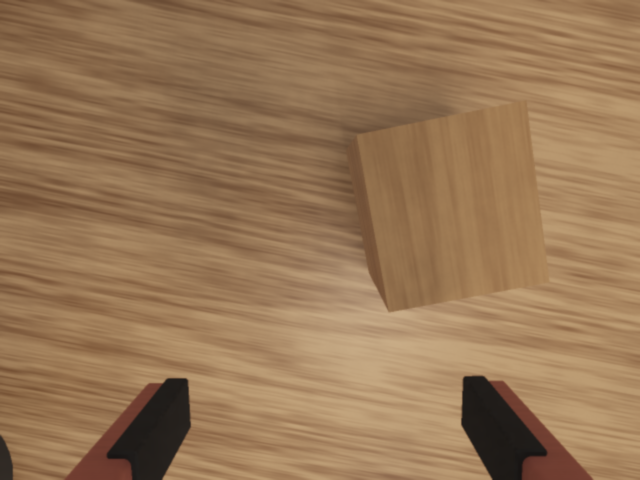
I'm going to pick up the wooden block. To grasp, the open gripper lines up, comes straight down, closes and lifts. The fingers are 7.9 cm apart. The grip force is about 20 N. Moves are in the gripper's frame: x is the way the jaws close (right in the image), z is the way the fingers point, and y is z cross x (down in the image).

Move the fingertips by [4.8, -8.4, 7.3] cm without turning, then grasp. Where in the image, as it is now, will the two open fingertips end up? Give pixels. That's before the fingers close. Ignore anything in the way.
[343, 135] and [524, 132]

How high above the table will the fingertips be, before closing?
4.7 cm

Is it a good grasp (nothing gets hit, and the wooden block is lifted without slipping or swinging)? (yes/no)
yes

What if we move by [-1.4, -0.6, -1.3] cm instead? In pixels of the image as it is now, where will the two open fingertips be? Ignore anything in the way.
[120, 406] and [424, 404]

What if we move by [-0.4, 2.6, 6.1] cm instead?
[227, 386] and [405, 385]

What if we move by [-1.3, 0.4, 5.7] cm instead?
[201, 342] and [386, 340]

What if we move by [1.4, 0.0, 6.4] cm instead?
[267, 327] and [445, 325]
